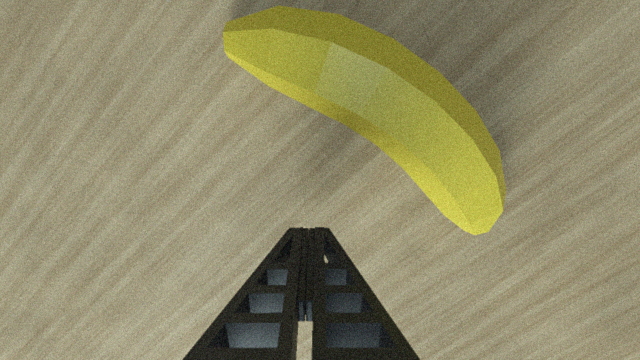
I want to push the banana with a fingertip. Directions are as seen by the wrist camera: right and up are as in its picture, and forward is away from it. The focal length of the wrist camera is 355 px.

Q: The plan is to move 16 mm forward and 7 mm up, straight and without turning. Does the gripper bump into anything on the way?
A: Yes

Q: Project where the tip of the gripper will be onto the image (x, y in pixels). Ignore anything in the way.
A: (310, 212)

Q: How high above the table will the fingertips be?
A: -6 mm
